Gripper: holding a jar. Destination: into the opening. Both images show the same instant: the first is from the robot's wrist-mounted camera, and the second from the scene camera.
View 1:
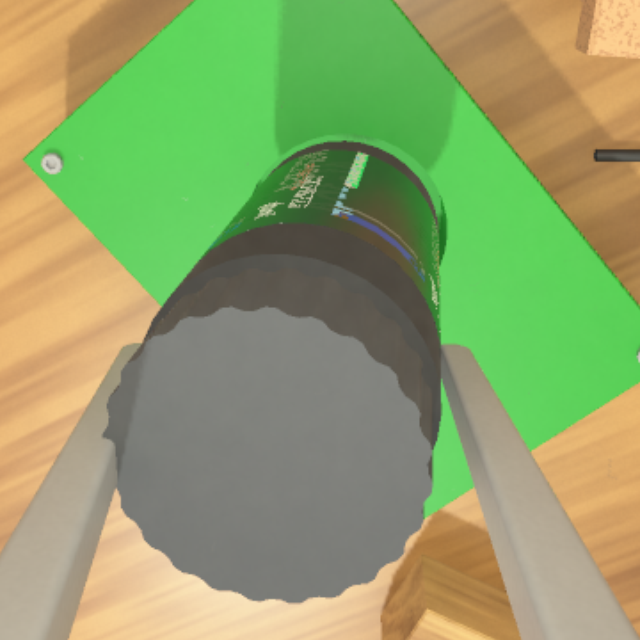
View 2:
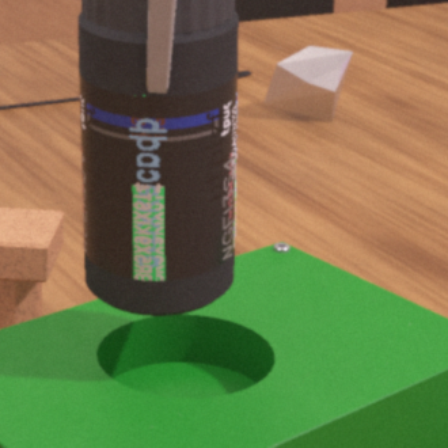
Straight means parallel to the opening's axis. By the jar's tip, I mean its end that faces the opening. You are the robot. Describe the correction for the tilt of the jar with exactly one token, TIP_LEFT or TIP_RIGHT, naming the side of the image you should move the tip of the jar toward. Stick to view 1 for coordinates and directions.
TIP_LEFT
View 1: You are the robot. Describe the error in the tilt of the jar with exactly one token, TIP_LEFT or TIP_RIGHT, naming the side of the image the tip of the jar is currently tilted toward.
TIP_RIGHT
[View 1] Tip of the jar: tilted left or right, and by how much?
Right by 4.9°
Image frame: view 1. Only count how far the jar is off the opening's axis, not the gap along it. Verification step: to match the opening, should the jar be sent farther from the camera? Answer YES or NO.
YES
